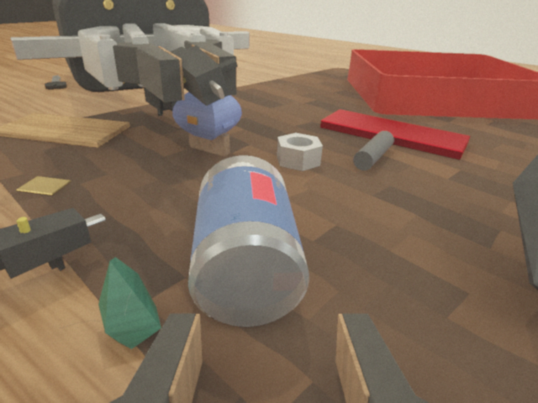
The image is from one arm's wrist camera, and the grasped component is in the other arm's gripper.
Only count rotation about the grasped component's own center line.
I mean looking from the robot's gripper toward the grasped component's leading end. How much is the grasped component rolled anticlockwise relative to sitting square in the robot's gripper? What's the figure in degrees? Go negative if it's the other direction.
-19
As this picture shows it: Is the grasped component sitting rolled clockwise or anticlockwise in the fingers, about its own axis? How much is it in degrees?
19 deg anticlockwise
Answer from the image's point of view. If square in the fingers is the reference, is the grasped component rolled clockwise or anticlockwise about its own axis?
Anticlockwise
